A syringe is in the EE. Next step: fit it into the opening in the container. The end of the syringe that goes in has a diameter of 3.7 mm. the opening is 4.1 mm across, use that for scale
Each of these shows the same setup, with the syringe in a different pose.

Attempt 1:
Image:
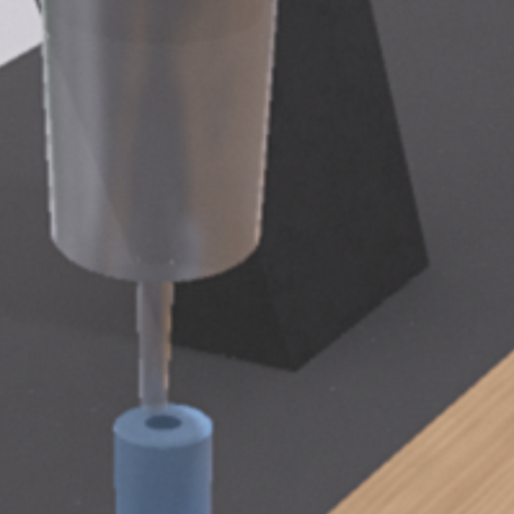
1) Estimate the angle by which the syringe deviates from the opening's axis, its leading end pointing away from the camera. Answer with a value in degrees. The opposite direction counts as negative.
12
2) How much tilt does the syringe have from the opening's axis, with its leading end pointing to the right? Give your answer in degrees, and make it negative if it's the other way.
-1
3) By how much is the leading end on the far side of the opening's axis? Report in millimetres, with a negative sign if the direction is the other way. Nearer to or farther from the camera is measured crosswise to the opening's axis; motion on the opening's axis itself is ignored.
3.3
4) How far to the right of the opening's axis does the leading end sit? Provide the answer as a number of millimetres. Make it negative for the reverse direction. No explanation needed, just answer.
-1.1

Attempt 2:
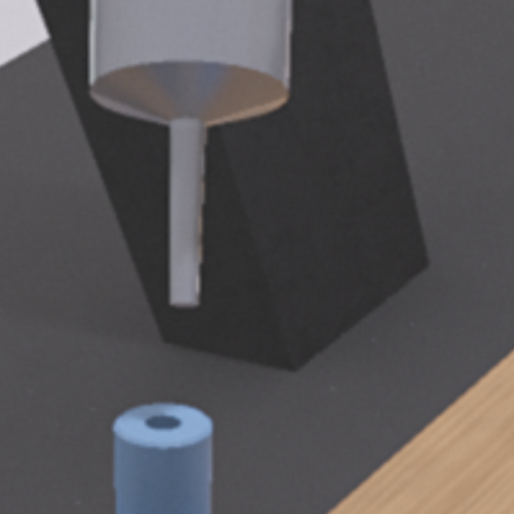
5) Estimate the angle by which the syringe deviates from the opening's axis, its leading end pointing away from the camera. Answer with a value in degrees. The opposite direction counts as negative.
-27
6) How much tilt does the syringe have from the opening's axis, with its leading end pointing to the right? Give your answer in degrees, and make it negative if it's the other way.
-1
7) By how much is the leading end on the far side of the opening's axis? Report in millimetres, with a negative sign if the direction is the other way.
1.8
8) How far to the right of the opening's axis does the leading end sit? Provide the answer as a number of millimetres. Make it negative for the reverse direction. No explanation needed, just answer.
2.2

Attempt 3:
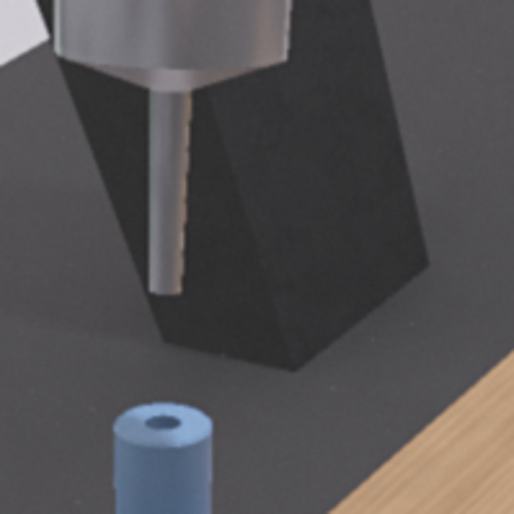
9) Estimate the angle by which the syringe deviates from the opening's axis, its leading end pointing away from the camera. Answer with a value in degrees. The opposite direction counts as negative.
-2
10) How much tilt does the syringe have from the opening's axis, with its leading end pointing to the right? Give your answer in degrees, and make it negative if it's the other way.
-1
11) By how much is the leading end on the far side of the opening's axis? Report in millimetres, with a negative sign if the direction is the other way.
-6.0
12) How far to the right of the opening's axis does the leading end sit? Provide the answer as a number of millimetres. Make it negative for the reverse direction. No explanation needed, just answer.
0.3

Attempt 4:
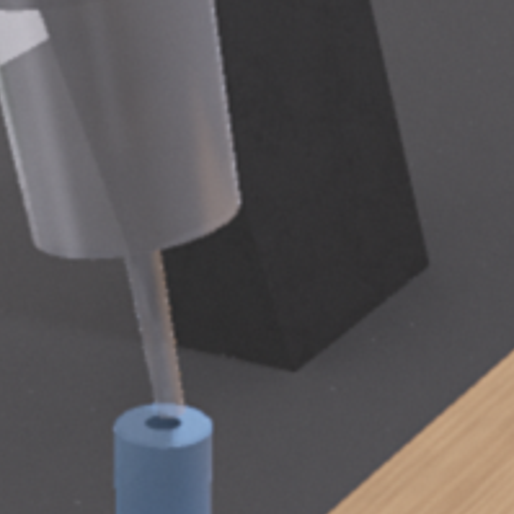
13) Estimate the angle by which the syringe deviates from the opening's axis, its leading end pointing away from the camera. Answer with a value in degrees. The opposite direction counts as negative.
3
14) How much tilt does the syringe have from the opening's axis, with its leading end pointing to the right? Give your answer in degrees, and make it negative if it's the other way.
9
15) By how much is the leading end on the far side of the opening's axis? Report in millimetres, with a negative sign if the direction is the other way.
-0.6
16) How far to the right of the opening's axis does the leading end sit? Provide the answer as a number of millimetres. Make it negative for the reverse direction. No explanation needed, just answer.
0.9

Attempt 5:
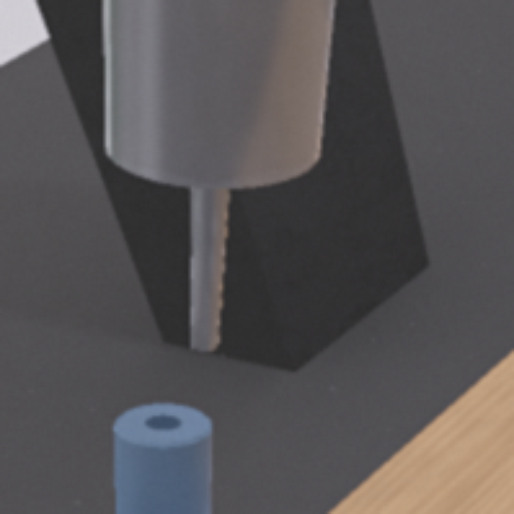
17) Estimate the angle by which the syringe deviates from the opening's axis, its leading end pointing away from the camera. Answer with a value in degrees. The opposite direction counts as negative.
8
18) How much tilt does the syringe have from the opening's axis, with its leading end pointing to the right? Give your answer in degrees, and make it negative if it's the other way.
-1
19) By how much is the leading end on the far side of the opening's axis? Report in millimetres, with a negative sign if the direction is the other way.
3.1
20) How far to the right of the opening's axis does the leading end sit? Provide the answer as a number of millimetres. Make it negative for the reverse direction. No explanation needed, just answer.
4.4

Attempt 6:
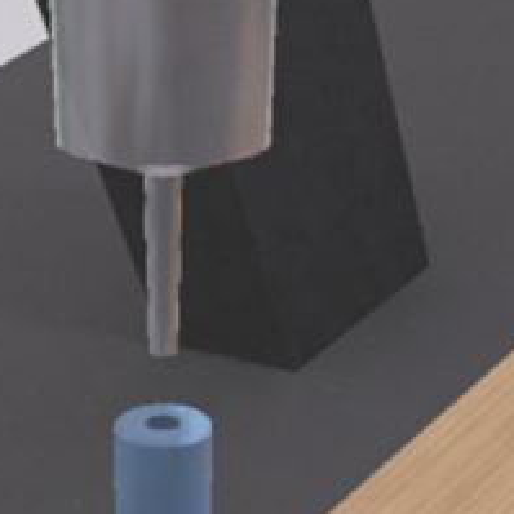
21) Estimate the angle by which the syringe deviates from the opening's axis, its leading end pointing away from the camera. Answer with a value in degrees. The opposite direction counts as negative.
0
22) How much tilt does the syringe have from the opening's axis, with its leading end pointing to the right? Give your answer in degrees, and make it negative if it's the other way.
0
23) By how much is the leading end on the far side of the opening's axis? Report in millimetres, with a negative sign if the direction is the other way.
0.0
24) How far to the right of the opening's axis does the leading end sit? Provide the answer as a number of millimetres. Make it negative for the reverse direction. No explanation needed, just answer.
0.0
